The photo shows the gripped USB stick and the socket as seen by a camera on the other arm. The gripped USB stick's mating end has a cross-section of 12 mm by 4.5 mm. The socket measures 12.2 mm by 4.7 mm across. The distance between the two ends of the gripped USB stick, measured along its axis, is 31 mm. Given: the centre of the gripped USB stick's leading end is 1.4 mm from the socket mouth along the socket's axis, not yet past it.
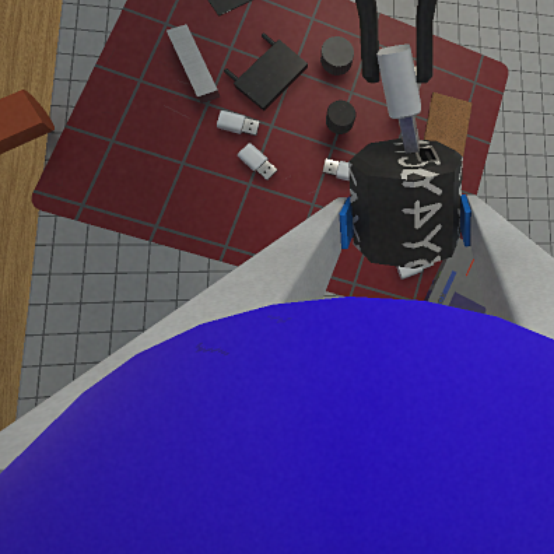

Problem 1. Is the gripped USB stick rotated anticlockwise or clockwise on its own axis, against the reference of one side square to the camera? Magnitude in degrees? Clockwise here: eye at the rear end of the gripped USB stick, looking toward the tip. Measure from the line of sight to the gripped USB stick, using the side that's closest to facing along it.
Clockwise, 5 deg

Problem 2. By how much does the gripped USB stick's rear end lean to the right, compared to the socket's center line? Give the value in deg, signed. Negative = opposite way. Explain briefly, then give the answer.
Tip at x=412, y=147
30 mm back along its center line: x=394, y=53
If it were straight, that would be at x=411, y=52
The difference has a component of 17.3 px to the left
At about 3.33 px/mm, that's 17.3 / 3.33 = 5.2 mm
Its rear end leans asin(5.2 / 30) = 10° that way, so its tip points to the right
Answer: -10

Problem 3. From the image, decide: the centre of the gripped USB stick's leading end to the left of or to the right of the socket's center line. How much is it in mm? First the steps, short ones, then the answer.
Tip at x=412, y=147, socket at x=426, y=154
Gap along the axis ≈ 1.4 mm
Pushed straight in, it lands at x=412, y=151
Its miss has a component of 13.8 px to the left
Scale that way ≈ 3.09 px/mm
Offset = 13.8 / 3.09 = 4.5 mm
Answer: Left, 4.5 mm

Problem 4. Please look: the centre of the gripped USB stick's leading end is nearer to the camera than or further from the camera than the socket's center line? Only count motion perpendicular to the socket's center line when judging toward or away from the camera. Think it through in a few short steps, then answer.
Tip at x=412, y=147, socket at x=426, y=154
Gap along the axis ≈ 1.4 mm
Pushed straight in, it lands at x=412, y=151
Its miss has a component of 3.3 px further from the camera
Scale that way ≈ 0.99 px/mm
Offset = 3.3 / 0.99 = 3.3 mm
Answer: Further

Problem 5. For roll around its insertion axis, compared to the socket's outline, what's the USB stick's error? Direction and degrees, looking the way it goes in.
Clockwise 8°

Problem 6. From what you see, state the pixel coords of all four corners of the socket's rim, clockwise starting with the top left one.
x=416, y=148, x=430, y=148, x=436, y=160, x=421, y=161

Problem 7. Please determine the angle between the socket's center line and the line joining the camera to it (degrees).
71 deg

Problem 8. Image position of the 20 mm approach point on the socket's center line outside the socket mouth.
x=426, y=92
